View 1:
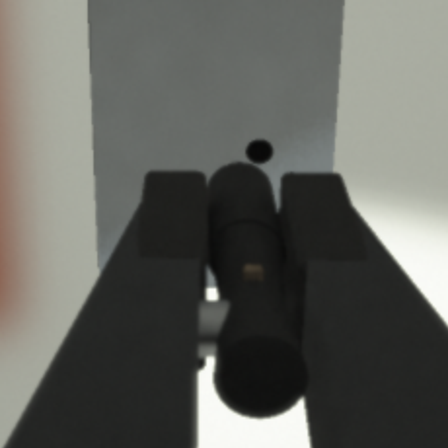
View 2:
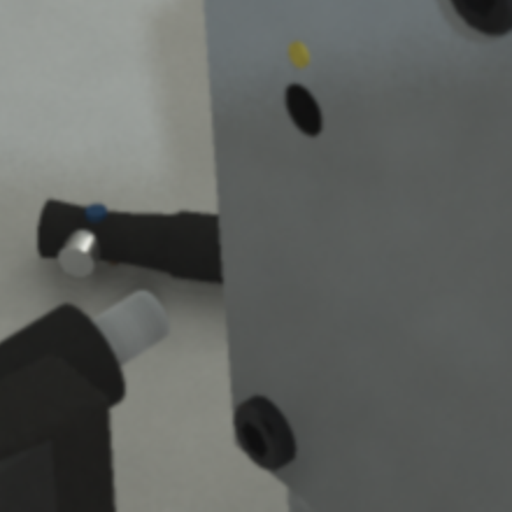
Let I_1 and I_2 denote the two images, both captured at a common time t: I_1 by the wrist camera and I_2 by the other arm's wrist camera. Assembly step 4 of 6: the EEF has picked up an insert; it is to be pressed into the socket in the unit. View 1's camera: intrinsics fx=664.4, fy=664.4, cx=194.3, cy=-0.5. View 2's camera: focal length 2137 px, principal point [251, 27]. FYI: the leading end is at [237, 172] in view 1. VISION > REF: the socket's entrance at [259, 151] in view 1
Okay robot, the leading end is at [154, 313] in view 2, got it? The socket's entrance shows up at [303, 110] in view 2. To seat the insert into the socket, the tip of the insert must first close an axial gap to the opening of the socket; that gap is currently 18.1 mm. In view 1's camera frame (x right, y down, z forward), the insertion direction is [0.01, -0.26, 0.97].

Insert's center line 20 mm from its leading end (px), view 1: [247, 263]
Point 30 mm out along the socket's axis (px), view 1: [281, 281]
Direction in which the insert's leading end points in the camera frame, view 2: [0.76, -0.43, 0.48]
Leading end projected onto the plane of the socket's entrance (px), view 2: [345, 208]
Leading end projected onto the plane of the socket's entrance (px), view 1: [231, 111]

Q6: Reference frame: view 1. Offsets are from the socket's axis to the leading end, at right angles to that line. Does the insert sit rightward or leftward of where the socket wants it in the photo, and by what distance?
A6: Leftward, 3.5 mm

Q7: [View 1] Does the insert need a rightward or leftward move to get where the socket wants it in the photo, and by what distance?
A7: Rightward, 3.5 mm

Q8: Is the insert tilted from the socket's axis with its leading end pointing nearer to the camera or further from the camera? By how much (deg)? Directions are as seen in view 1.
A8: 4.5° further

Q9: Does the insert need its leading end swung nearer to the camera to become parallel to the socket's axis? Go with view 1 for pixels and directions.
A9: Yes

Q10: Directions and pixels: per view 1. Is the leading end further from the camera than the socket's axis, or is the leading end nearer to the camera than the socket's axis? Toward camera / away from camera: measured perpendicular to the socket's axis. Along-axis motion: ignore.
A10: Nearer

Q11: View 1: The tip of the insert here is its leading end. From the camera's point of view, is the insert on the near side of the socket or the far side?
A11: The near side.

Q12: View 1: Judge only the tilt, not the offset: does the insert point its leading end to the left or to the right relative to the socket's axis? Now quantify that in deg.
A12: 0.6° left

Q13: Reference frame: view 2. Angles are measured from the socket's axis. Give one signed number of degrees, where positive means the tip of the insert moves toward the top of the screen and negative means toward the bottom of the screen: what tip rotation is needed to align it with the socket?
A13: -3.4

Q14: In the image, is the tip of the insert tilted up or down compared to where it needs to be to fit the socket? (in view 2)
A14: up
